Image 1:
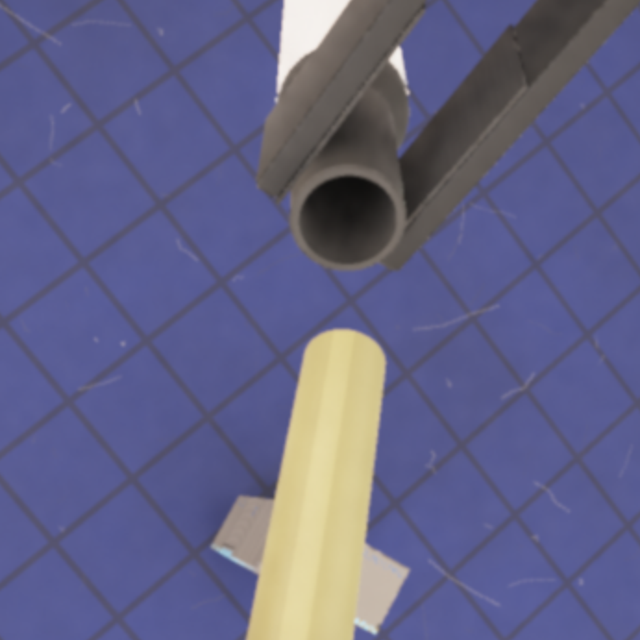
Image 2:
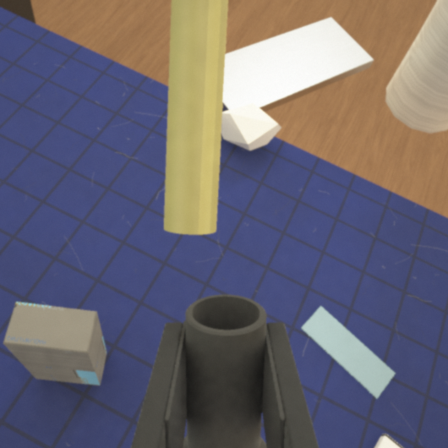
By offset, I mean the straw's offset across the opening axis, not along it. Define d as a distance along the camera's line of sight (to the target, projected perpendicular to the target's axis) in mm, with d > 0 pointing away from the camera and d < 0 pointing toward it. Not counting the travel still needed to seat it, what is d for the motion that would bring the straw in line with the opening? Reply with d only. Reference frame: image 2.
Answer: -12.2

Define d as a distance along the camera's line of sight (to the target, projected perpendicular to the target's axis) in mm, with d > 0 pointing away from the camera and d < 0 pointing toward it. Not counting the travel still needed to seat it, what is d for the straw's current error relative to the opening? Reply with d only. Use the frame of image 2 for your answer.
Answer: 12.2

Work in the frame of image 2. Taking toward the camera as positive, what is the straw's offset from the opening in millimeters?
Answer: -12.2 mm

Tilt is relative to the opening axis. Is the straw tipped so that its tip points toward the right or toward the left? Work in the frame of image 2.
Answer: Its tip points toward the left.

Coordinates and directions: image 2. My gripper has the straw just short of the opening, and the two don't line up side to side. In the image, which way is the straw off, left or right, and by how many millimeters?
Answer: Left, 7.3 mm

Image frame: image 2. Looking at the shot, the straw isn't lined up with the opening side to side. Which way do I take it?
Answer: Right

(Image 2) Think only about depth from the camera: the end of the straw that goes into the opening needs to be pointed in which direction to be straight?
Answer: Away from the camera
